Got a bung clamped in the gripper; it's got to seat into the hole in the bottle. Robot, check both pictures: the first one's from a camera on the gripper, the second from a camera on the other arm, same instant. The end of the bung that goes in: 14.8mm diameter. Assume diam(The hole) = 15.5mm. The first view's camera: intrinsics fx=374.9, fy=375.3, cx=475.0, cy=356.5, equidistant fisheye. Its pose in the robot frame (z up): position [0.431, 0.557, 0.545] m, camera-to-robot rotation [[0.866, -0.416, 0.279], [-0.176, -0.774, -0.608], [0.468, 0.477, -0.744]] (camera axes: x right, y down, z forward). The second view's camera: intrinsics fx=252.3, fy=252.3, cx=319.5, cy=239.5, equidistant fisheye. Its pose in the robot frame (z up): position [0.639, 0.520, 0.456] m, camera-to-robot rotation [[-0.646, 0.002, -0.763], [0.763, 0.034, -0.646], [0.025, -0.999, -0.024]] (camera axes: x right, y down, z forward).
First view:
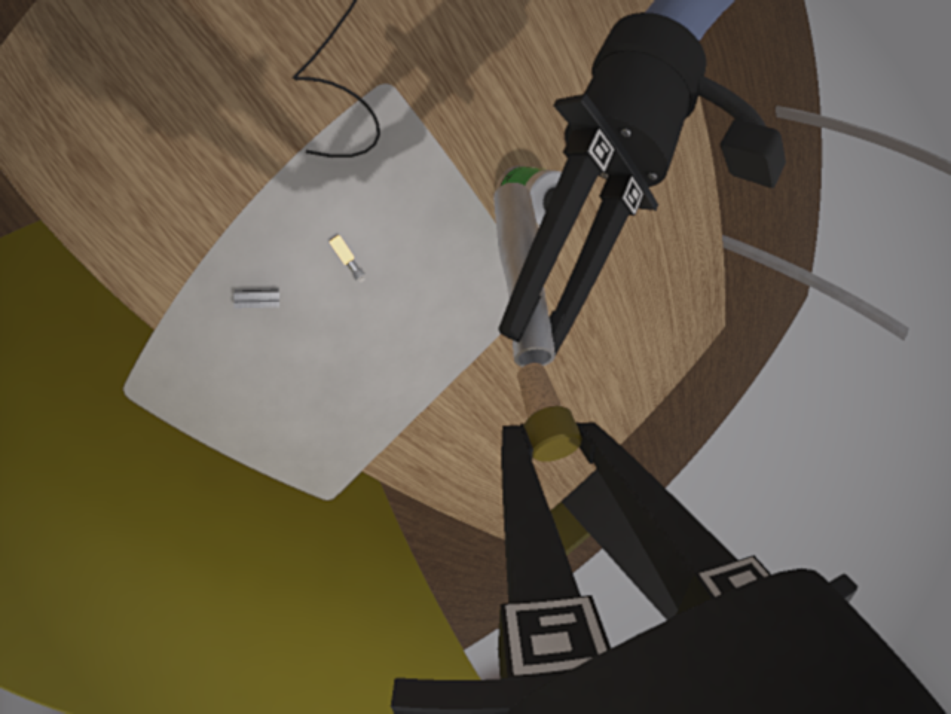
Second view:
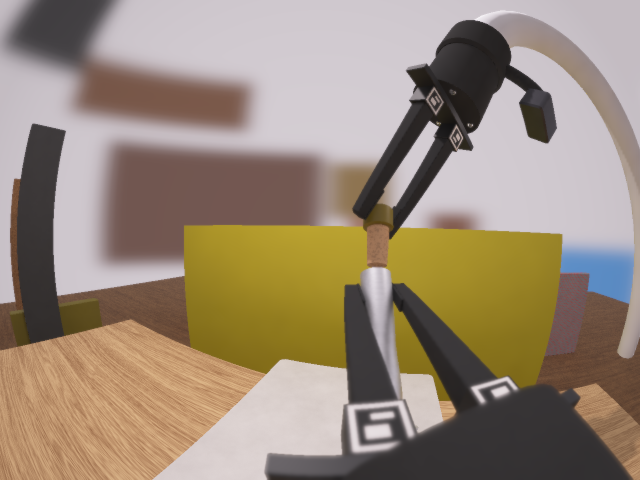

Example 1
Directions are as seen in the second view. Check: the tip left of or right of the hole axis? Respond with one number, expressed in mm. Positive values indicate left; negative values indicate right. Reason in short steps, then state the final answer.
Tip at (377, 265), hole at (375, 274)
Gap along the axis ≈ 7.7 mm
Pushed straight in, it lands at (377, 276)
Its miss has a component of 2.2 px right
Scale that way ≈ 1.61 px/mm
Offset = 2.2 / 1.61 = 1.4 mm
Final answer: -1.4

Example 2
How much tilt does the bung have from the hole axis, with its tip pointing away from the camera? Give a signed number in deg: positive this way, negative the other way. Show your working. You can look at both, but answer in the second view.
Tip at (377, 265)
30 mm back along its center line: (378, 222)
If it were straight, that would be at (374, 228)
The difference has a component of 6.4 px towards the camera
At about 0.9 px/mm, that's 6.4 / 0.9 = 7.1 mm
Its back end leans asin(7.1 / 30) = 14° that way, so its tip points away from the camera
Final answer: 14

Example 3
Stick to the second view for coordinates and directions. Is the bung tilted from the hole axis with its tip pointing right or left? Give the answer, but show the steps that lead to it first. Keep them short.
Tip at (377, 265)
30 mm back along its center line: (378, 222)
If it were straight, that would be at (374, 228)
The difference has a component of 4.4 px right
At about 1.44 px/mm, that's 4.4 / 1.44 = 3.1 mm
Its back end leans asin(3.1 / 30) = 6° that way, so its tip points left
Final answer: left
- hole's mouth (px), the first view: (534, 358)
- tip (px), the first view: (531, 372)
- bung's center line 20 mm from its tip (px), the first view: (543, 409)
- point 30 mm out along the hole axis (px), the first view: (541, 419)
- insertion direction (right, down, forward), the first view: [-0.02, -0.86, 0.51]
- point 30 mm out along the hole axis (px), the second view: (372, 235)
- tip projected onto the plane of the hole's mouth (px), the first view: (529, 358)
